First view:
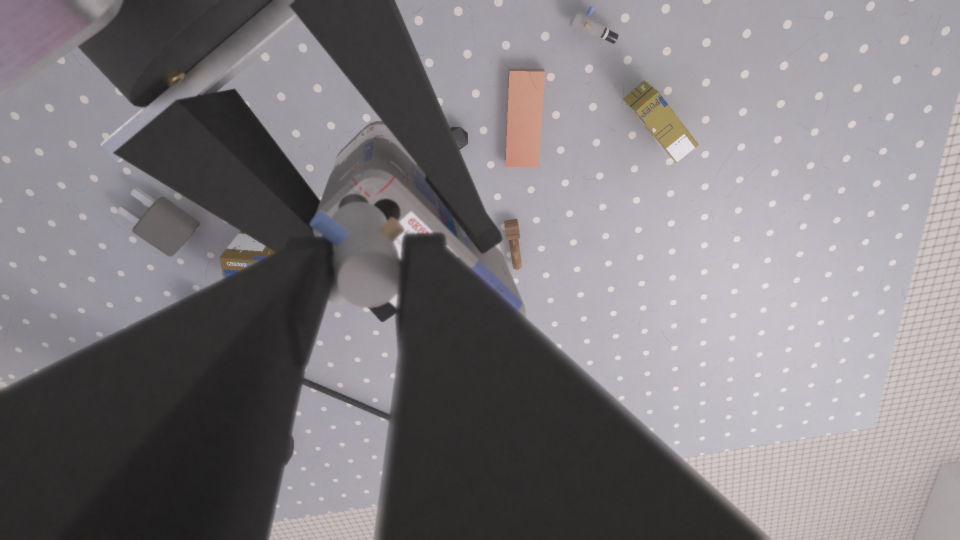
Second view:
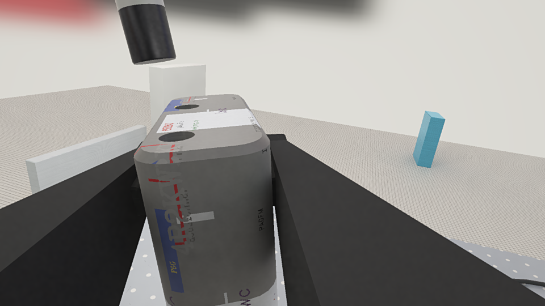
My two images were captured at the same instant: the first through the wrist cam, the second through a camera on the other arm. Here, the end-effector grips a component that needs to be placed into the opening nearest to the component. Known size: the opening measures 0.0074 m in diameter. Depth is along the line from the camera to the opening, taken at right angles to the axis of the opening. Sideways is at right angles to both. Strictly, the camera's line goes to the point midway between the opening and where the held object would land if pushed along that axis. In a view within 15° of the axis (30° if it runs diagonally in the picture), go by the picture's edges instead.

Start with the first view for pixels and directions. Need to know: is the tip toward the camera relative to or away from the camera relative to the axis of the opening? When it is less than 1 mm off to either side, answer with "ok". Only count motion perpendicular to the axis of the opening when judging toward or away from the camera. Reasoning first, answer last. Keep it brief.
The first view: tip at [354, 207], opening at [386, 212]
The second view: tip at [155, 61], opening at [176, 136]
Let g be the gap along the axis, d the offset away from the first view's camera, and s the offset to the right in the first view
s ≈ -7.4 mm
In the first view it looks -0.5 mm out along the axis: 0.36 g + 0.93 d + 0.07 s = -0.5
In the second view it looks 12.5 mm out along the axis: 0.96 g + 0.13 d + 0.23 s = 12.5
Solving: g = 15.6 mm, d = -6.0 mm
So: toward

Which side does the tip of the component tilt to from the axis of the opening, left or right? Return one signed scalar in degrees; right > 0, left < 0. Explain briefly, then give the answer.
Tip at [354, 207]
30 mm back along its center line: [368, 269]
If it were straight, that would be at [342, 269]
The difference has a component of 25.4 px right
At about 5.94 px/mm, that's 25.4 / 5.94 = 4.3 mm
Its rear end leans asin(4.3 / 30) = 8° that way, so its tip points left
So: -8

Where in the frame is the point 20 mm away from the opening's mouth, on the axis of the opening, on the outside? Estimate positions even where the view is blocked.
[384, 244]

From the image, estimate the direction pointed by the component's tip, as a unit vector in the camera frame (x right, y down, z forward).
[-0.29, -0.46, 0.84]

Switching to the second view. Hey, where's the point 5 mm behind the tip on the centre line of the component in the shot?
[147, 29]

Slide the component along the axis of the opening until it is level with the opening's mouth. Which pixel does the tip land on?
[170, 151]

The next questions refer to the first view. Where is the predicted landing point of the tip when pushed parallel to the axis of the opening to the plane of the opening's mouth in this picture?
[358, 185]
